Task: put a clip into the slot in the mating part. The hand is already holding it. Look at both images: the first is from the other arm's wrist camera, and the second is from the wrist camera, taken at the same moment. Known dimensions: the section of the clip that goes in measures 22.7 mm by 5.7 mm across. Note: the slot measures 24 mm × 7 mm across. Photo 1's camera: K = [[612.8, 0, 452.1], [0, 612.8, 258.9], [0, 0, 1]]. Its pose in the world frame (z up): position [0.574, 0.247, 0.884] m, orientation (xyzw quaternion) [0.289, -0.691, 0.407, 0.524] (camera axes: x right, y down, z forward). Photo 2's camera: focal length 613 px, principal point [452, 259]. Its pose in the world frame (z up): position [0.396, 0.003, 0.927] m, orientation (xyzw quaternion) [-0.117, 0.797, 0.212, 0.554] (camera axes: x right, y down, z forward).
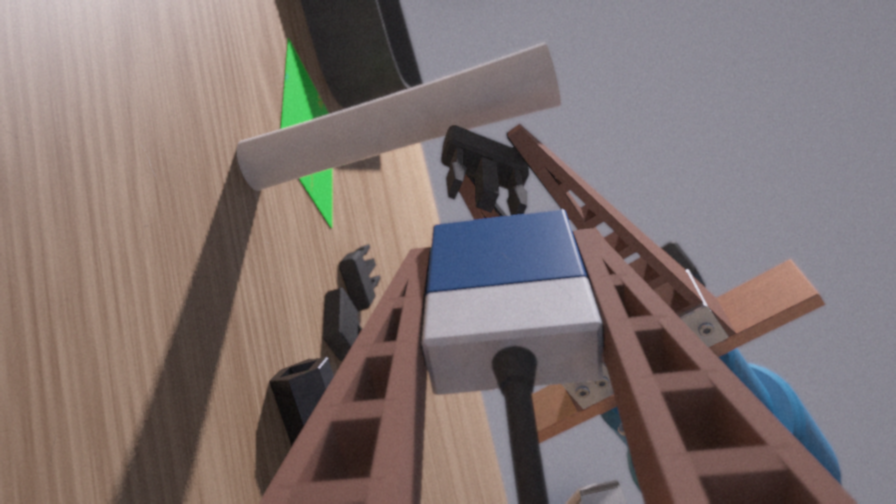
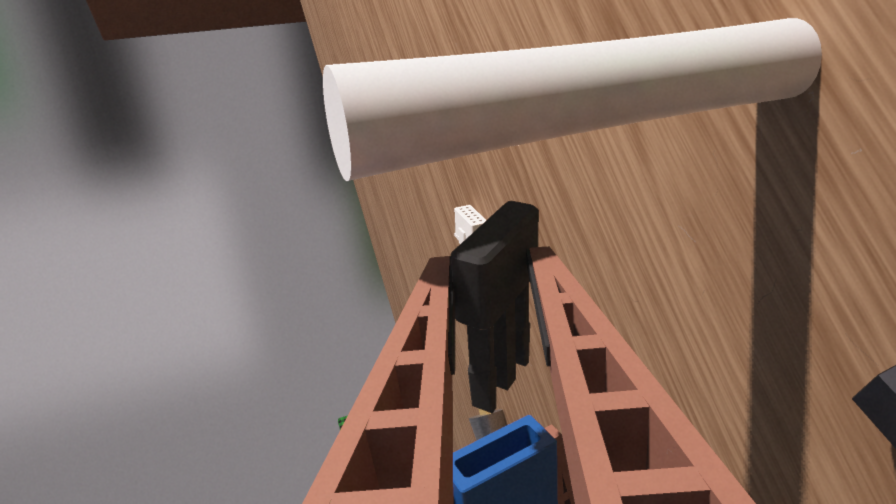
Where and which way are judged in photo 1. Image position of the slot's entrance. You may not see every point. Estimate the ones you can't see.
[501, 241]
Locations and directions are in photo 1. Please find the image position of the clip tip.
[487, 201]
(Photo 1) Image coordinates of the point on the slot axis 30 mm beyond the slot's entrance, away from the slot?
[495, 186]
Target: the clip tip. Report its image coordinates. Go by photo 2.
[501, 382]
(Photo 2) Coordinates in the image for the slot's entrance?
[498, 450]
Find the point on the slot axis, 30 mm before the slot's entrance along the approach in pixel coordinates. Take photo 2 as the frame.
[491, 359]
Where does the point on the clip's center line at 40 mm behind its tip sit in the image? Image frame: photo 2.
[497, 243]
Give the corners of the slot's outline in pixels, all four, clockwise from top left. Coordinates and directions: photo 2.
[452, 461], [527, 423], [542, 438], [465, 479]
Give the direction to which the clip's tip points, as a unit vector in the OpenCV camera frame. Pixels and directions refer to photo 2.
[0.06, 0.85, 0.52]
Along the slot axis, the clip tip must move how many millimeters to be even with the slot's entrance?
22 mm
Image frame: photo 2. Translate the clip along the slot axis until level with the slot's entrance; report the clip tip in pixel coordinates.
[505, 446]
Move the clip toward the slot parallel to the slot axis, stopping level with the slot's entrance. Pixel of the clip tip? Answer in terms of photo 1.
[490, 242]
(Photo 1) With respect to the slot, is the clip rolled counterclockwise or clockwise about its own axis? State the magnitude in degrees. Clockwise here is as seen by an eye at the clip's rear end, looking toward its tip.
counterclockwise, 29°
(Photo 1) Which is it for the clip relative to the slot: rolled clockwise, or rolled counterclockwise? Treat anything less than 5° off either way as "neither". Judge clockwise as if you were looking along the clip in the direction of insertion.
counterclockwise
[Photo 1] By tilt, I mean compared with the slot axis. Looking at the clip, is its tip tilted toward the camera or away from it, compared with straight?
toward
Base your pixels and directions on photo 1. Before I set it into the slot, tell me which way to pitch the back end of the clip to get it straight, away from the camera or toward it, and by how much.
Toward the camera by 3°
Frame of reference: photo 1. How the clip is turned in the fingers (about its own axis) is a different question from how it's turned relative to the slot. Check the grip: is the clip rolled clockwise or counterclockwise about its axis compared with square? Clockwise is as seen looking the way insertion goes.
clockwise
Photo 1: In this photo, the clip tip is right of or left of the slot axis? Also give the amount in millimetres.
left, 2 mm
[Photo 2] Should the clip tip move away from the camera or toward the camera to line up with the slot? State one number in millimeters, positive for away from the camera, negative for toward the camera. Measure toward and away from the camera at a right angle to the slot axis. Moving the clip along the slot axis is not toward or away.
-1
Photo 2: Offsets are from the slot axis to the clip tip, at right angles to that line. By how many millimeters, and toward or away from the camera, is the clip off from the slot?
1 mm away from the camera.
